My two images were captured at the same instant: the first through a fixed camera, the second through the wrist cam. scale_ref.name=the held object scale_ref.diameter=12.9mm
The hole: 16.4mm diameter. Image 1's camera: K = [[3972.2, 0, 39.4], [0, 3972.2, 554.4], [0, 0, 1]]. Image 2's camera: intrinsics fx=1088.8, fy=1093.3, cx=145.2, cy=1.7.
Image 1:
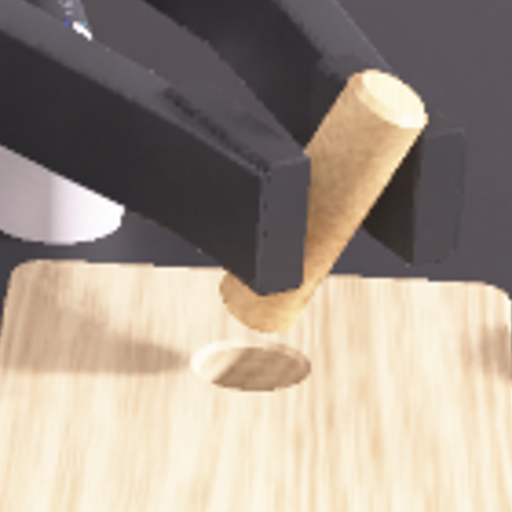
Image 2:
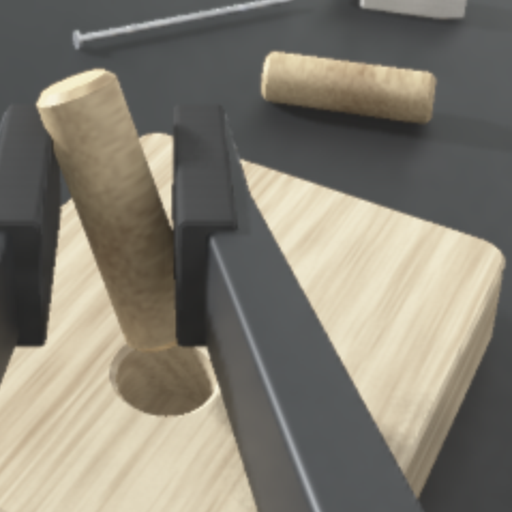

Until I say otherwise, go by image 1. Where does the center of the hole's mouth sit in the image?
[251, 364]

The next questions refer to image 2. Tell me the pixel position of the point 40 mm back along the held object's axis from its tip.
[79, 98]

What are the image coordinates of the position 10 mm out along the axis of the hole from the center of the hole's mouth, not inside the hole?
[166, 324]

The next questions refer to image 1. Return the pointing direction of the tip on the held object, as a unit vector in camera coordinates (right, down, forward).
[-0.46, 0.72, 0.53]

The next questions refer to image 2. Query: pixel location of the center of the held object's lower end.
[166, 334]

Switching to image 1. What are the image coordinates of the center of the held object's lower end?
[251, 311]

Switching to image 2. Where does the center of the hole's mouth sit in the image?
[166, 372]

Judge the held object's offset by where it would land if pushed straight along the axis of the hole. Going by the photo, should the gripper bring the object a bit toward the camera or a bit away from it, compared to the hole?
A bit away from the camera, 0.7 mm.

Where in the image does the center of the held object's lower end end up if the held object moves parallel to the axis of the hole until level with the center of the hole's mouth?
[166, 375]

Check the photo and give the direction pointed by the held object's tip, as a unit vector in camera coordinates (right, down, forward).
[0.34, 0.93, 0.12]

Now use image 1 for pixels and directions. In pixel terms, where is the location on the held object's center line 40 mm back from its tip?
[383, 108]

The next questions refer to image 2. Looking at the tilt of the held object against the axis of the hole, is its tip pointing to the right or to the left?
Right

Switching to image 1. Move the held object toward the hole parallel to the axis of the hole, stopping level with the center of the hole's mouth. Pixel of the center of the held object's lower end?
[249, 362]

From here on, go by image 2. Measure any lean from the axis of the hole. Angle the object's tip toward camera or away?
away

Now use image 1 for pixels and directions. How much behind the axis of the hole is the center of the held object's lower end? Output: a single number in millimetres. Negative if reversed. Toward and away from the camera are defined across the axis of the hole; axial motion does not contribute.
0.6
